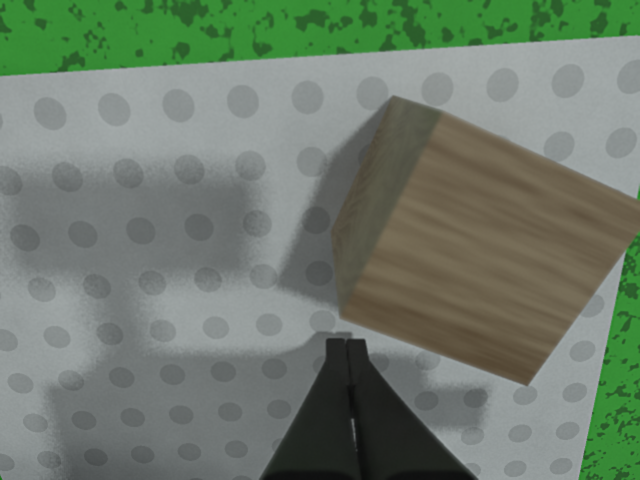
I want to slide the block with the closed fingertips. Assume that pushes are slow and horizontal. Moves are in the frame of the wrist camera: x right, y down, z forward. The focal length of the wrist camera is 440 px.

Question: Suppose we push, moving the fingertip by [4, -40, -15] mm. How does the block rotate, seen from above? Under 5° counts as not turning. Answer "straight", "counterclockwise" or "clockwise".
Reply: clockwise

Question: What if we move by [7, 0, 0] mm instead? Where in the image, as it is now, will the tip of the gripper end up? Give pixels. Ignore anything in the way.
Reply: [368, 354]
